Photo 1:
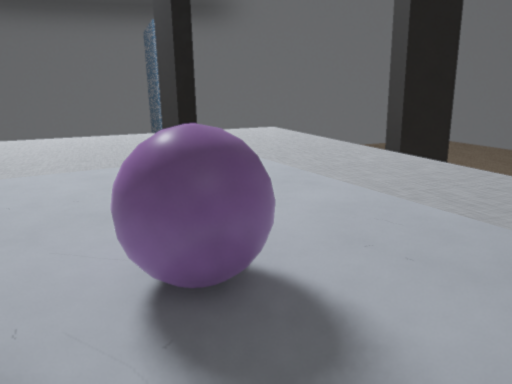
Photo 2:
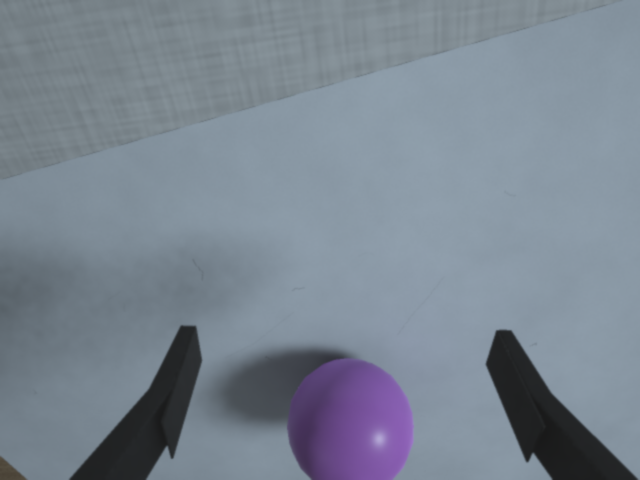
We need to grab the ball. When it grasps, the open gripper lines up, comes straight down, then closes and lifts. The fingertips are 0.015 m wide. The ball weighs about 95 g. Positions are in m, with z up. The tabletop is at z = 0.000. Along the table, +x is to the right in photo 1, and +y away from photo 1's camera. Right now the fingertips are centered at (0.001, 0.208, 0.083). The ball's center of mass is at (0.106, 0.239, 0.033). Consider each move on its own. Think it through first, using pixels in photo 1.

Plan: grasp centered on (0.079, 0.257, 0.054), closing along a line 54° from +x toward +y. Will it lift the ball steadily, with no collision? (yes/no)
Open fingertips: (38, 167) and (206, 139)
Their height above the table: 0.054 m
Way in: clear.
The fingers overlap it by 0.002 m from their tips.
They meet a corner or a slope.
That's too steep for friction to hold.
Answer: no

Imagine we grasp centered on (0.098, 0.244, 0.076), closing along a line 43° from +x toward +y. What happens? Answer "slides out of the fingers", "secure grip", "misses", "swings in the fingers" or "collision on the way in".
Open fingertips: (53, 106) and (252, 98)
Their height above the table: 0.076 m
Way in: clear.
Between the pads: nothing. They close 0.009 m short of it.
Answer: misses

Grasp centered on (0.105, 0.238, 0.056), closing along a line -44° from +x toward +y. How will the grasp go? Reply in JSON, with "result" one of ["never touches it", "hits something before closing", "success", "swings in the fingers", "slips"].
Open fingertips: (132, 142) and (274, 163)
Their height above the table: 0.056 m
Way in: clear.
The fingers overlap it by 0.011 m from their tips.
They meet a corner or a slope.
That's too steep for friction to hold.
Answer: {"result": "slips"}
